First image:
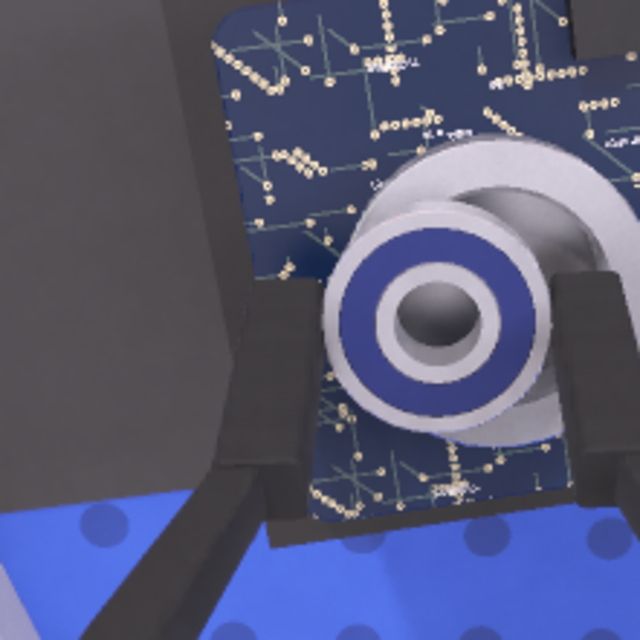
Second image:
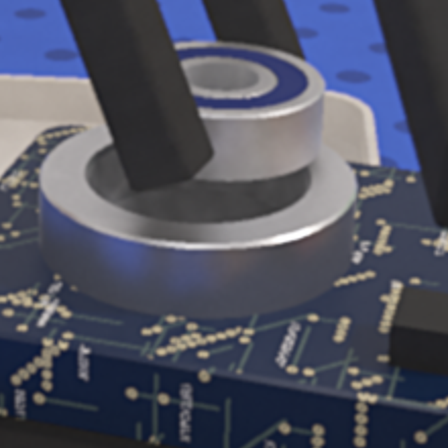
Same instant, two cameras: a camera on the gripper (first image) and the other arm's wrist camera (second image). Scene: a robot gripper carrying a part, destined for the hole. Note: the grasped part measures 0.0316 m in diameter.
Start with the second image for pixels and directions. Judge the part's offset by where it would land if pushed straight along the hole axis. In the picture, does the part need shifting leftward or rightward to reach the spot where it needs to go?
It needs shifting leftward.
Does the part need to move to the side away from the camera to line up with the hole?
No
